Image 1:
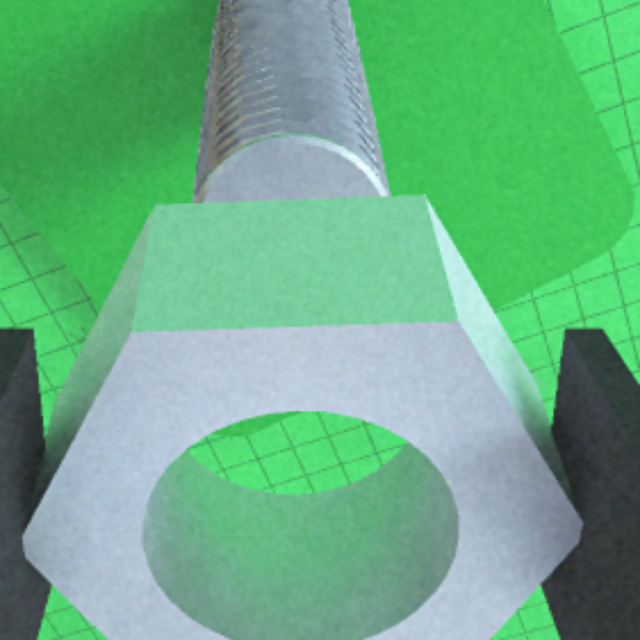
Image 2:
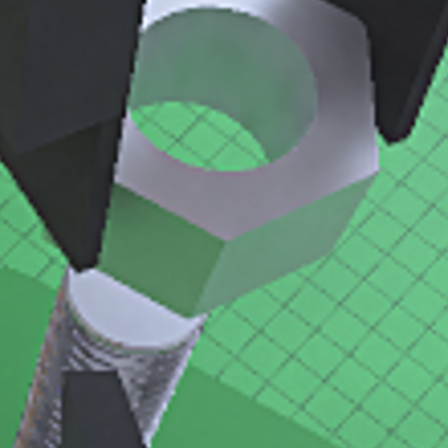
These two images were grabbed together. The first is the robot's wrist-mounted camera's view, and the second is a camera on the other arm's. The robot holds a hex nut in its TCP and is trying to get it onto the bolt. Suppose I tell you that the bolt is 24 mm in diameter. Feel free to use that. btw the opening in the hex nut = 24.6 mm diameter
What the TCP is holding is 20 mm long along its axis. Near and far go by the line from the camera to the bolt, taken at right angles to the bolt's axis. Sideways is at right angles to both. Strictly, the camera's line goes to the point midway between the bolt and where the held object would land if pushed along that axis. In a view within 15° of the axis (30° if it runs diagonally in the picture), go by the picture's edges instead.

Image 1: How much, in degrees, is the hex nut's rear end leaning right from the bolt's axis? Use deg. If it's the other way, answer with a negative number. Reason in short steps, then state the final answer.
Leading end at (294, 391)
20 mm back along its center line: (300, 536)
If it were straight, that would be at (300, 534)
The difference has a component of 0.5 px left
At about 12.86 px/mm, that's 0.5 / 12.86 = 0.0 mm
Its rear end leans asin(0.0 / 20) = 0° that way
Final answer: 0
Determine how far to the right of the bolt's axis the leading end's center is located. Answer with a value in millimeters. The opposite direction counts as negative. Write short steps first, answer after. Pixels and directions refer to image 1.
Leading end at (294, 391), bolt at (292, 234)
Gap along the axis ≈ 30.7 mm
Pushed straight on, it lands at (288, 241)
Its miss has a component of 4.0 px left
Scale that way ≈ 8.75 px/mm
Offset = 4.0 / 8.75 = 0.5 mm
Final answer: -0.5
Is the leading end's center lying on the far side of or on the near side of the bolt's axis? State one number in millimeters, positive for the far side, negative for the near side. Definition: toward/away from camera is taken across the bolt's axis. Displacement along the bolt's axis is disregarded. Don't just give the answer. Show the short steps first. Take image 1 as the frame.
Image 1: leading end at (294, 391), bolt at (292, 234)
Image 2: leading end at (182, 177), bolt at (139, 284)
Let g be the gap along the axis, d the offset away from image 1's camera, and s the offset to the right in image 1
s ≈ -0.5 mm
In image 1 it looks 14.2 mm out along the axis: 0.44 g + 0.9 d = 14.2
In image 2 it looks 15.4 mm out along the axis: 0.53 g - 0.54 d + 0.65 s = 15.4
Solving: g = 30.5 mm, d = 0.8 mm
Final answer: +0.8
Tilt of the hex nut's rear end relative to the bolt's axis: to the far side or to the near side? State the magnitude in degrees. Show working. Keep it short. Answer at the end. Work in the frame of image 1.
Leading end at (294, 391)
20 mm back along its center line: (300, 536)
If it were straight, that would be at (300, 534)
The difference has a component of 2.0 px to the far side
At about 9.79 px/mm, that's 2.0 / 9.79 = 0.2 mm
Its rear end leans asin(0.2 / 20) = 1° that way, so its leading end points to the near side
Final answer: 1° to the far side
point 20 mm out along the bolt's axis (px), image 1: (296, 323)
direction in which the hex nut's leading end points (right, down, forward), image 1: [0.00, -0.58, 0.82]
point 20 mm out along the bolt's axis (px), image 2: (165, 213)
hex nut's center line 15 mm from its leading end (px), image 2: (208, 112)
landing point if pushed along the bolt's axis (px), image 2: (139, 289)
